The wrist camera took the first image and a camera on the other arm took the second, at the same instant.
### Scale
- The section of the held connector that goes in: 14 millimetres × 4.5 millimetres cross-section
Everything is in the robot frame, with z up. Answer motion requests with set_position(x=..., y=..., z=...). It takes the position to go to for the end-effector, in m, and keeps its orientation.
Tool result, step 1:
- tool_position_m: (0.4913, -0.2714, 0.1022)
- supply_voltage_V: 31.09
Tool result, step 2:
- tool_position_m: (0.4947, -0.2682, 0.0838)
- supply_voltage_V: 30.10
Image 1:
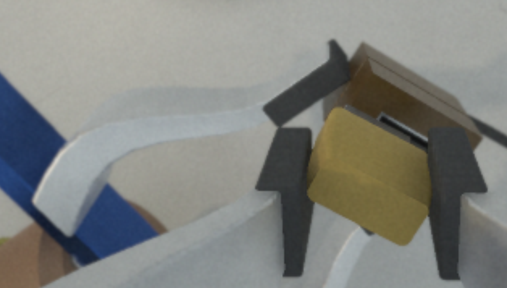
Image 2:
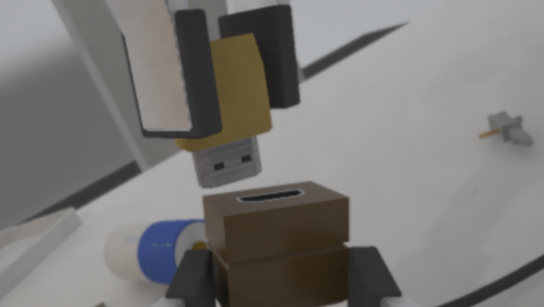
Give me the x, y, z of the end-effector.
(0.4947, -0.2682, 0.0838)
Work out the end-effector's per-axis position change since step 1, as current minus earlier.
(0.0034, 0.0032, -0.0184)
